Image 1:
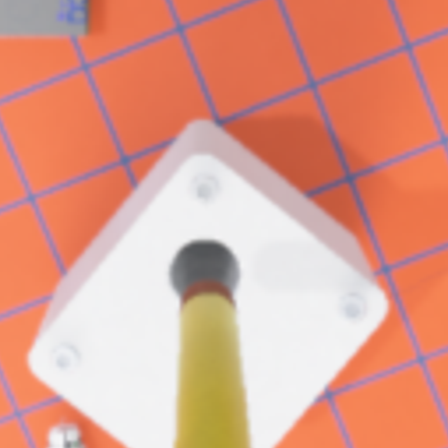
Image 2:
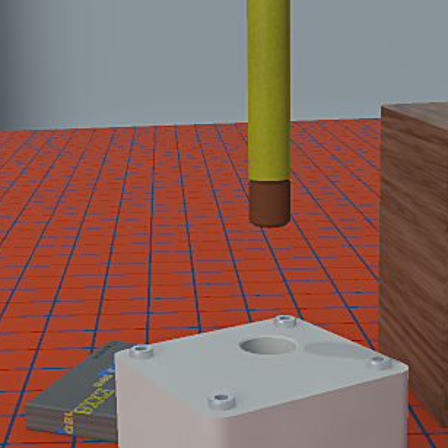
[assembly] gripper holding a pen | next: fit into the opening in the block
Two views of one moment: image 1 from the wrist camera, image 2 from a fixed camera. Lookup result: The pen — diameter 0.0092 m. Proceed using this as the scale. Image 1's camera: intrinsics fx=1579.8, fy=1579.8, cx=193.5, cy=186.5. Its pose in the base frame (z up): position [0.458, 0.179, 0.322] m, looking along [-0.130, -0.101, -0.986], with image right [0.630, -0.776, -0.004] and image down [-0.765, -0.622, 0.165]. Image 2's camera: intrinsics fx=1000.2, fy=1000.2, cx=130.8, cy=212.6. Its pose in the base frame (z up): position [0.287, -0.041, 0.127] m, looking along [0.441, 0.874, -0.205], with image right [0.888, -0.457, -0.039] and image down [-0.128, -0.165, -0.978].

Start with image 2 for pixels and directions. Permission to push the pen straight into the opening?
Yes. It's lined up and straight, so guide it straight in.
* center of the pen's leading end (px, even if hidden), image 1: [207, 306]
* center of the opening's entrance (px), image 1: [205, 273]
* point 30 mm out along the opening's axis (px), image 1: [205, 315]
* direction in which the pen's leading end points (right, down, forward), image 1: [0.00, -0.16, 0.99]
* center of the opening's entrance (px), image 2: [268, 344]
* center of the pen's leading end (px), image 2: [269, 224]
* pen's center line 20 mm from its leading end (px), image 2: [269, 135]
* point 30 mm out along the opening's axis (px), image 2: [267, 216]
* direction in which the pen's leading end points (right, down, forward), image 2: [0.03, 0.98, 0.20]
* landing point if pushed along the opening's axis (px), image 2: [271, 343]
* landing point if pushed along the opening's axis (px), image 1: [207, 268]
